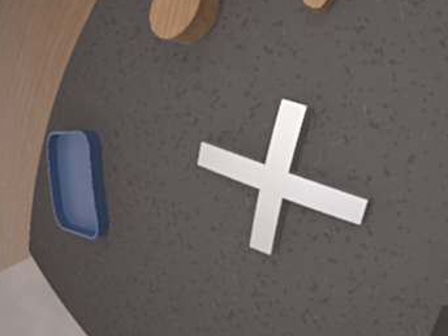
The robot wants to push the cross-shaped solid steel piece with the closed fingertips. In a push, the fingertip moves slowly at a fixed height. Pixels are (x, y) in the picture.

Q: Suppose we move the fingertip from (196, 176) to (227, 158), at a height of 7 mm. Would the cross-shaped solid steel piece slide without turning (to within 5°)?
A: No
